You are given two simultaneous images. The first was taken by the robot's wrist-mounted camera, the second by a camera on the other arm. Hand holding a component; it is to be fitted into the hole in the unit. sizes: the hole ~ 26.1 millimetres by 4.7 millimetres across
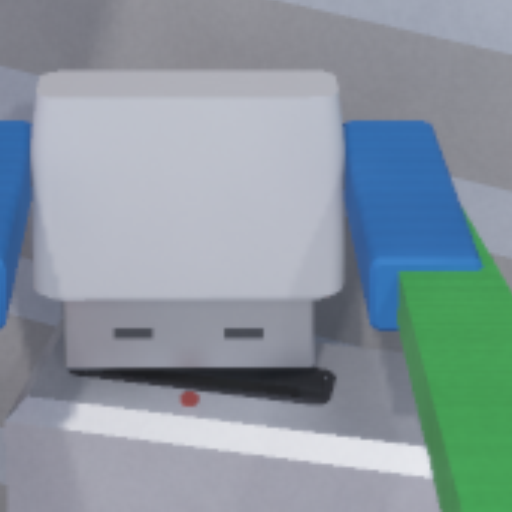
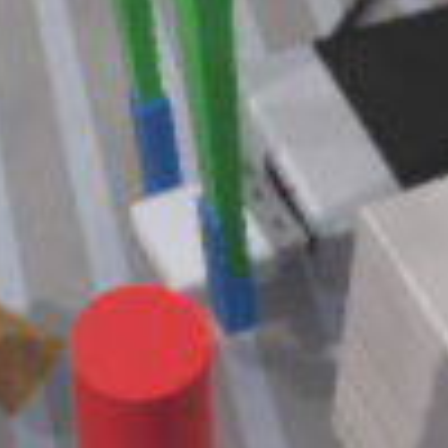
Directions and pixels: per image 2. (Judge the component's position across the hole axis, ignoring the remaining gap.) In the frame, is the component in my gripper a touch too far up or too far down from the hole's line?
down

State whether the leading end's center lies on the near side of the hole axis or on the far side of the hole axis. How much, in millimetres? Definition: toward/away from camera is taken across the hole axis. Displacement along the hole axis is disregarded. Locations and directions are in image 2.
near side, 0.7 mm

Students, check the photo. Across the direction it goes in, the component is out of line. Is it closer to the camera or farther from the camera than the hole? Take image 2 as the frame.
Closer

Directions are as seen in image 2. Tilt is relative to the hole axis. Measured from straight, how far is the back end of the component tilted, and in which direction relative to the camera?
2°, away from the camera

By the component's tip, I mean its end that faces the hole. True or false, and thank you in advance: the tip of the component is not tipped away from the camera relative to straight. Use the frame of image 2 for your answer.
True

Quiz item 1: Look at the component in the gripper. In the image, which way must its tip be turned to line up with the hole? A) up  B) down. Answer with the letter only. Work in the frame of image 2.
B

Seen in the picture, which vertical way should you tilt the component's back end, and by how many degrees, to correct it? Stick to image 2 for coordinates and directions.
Up, 2°

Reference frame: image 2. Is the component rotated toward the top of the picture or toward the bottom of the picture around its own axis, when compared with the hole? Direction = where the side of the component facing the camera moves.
up

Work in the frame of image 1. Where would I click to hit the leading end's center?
(188, 358)

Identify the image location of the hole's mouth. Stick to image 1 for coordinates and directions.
(200, 372)

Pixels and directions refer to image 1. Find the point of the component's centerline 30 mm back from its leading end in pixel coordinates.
(187, 86)

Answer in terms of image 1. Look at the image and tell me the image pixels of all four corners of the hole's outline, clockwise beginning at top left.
(85, 345), (327, 374), (321, 400), (73, 370)

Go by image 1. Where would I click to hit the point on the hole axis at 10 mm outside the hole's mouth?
(199, 286)

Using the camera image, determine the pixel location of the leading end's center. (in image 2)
(285, 210)

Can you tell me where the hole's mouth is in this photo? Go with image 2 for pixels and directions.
(289, 204)

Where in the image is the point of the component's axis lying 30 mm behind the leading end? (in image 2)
(156, 255)

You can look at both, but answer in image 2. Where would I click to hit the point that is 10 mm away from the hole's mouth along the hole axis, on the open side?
(247, 217)

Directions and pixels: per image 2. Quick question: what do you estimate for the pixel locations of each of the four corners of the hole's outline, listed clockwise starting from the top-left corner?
(266, 155), (315, 241), (314, 255), (265, 169)

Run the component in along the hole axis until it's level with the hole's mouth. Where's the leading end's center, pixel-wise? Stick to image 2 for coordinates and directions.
(292, 208)

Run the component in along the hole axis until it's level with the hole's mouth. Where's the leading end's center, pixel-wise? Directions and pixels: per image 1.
(188, 370)

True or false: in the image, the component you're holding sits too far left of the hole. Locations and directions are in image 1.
True

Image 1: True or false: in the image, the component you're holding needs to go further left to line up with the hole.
False
